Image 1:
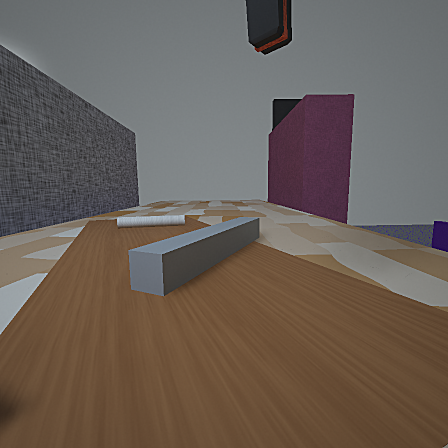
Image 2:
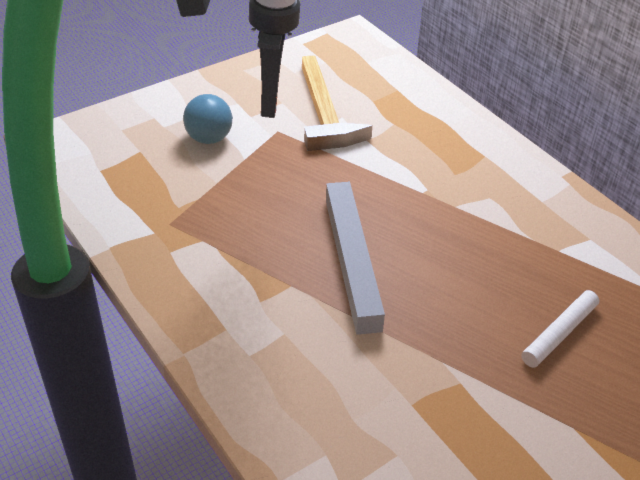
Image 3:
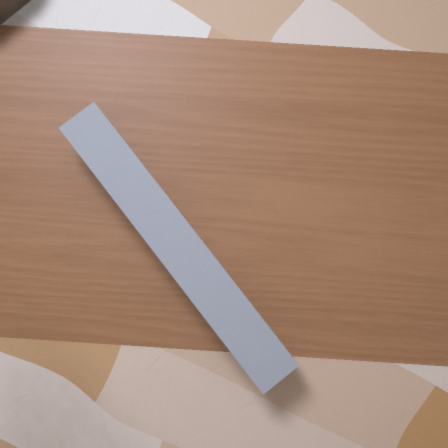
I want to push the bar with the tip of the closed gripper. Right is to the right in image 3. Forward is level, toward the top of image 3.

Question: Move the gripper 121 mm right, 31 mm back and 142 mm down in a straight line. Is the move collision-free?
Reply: No
